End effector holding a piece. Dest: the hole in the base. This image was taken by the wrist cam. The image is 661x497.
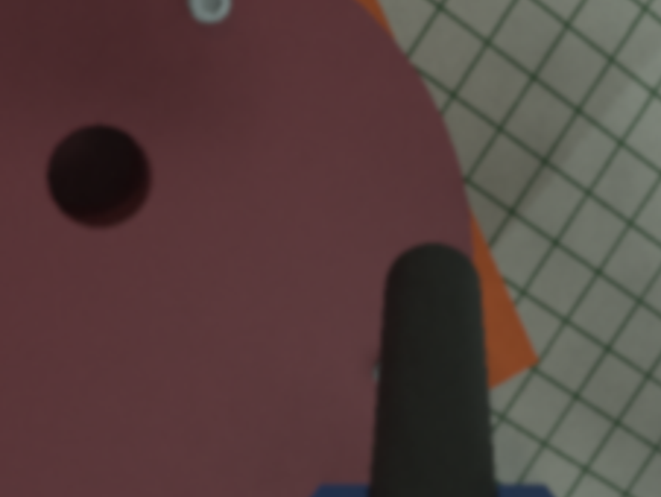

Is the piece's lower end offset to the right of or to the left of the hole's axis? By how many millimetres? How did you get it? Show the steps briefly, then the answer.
Leading end at (432, 288), hole at (99, 176)
Gap along the axis ≈ 30.8 mm
Pushed straight in, it lands at (338, 223)
Its miss has a component of 236.1 px right
Scale that way ≈ 9.26 px/mm
Offset = 236.1 / 9.26 = 25.5 mm
Final answer: 25.5 mm right
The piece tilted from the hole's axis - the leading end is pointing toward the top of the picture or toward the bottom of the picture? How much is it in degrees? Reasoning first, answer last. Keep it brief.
Leading end at (432, 288)
30 mm back along its center line: (432, 432)
If it were straight, that would be at (566, 380)
The difference has a component of 45.4 px toward the bottom of the picture
At about 12.5 px/mm, that's 45.4 / 12.5 = 3.6 mm
Its back end leans asin(3.6 / 30) = 7° that way, so its leading end points toward the top of the picture
Final answer: 7° up
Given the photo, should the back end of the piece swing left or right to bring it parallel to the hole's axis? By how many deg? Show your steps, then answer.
Leading end at (432, 288)
30 mm back along its center line: (432, 432)
If it were straight, that would be at (566, 380)
The difference has a component of 123.8 px left
At about 12.32 px/mm, that's 123.8 / 12.32 = 10.0 mm
Its back end leans asin(10.0 / 30) = 19° that way, so its leading end points right
Final answer: 19° right
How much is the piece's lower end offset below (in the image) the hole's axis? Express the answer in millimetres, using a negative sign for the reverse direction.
6.7
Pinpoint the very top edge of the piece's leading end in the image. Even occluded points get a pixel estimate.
(432, 242)
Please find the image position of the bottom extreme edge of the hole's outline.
(103, 226)
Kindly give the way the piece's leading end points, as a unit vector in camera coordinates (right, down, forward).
[0.00, -0.42, 0.91]
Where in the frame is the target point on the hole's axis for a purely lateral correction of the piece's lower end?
(154, 237)
